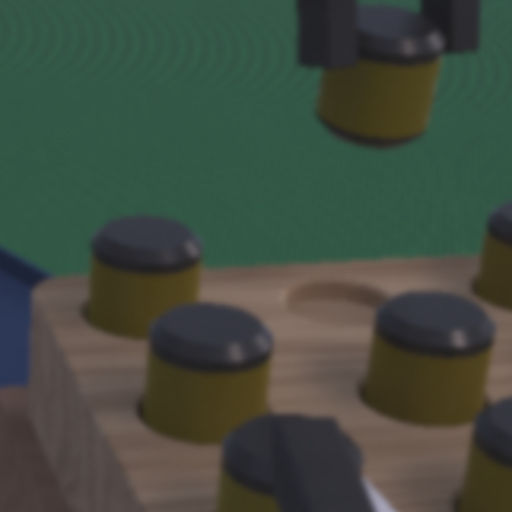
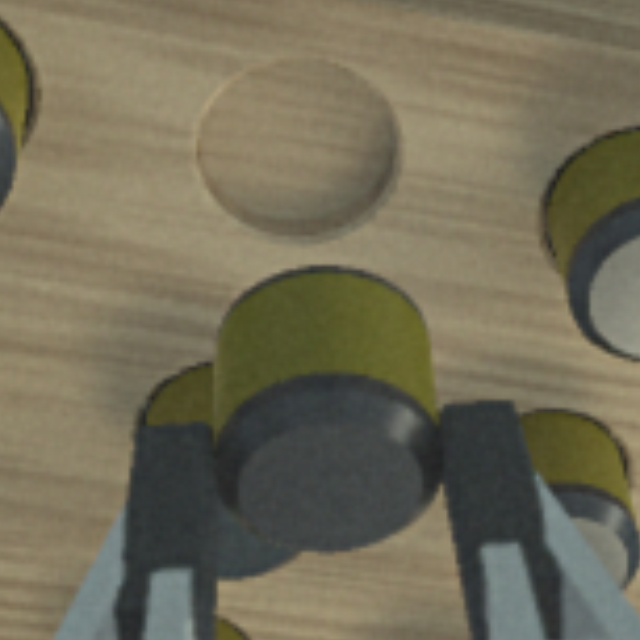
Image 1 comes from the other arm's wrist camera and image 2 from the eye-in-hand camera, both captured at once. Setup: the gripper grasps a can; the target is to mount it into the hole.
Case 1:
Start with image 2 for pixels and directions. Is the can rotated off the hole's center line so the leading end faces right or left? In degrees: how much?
1° right
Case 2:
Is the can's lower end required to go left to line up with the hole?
Yes
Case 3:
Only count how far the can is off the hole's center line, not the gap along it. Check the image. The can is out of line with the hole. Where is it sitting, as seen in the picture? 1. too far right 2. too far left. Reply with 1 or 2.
1
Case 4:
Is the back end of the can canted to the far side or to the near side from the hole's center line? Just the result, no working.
Far side
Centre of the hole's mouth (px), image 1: [341, 302]
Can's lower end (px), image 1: [368, 129]
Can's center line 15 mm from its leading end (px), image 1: [383, 51]
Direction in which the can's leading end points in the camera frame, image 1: [-0.10, 0.82, 0.57]
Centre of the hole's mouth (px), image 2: [297, 154]
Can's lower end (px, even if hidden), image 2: [322, 335]
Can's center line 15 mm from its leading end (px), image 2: [328, 445]
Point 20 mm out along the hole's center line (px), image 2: [304, 254]
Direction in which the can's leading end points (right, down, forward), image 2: [-0.08, -0.69, 0.72]
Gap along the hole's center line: 34 mm
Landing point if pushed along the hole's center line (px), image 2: [308, 155]
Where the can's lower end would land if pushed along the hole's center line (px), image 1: [346, 301]
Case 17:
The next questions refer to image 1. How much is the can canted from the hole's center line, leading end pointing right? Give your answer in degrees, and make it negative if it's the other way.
-3
